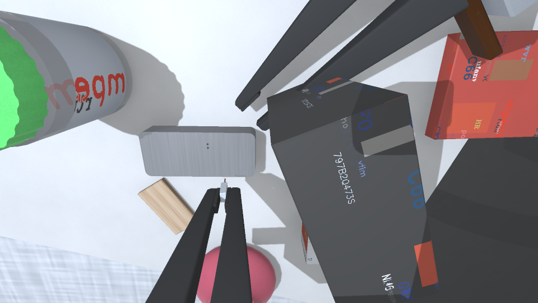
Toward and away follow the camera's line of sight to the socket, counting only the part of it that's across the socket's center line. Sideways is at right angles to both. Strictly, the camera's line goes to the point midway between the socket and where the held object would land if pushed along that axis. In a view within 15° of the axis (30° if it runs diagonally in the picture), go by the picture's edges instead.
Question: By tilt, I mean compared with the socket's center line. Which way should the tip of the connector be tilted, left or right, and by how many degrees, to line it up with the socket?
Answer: Right, 5 degrees
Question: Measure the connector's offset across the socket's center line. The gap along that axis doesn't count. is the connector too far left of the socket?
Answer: no
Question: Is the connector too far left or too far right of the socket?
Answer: right
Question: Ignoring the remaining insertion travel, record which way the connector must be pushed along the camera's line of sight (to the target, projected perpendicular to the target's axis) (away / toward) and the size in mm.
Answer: Toward, 12 mm
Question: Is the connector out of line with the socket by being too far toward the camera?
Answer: No
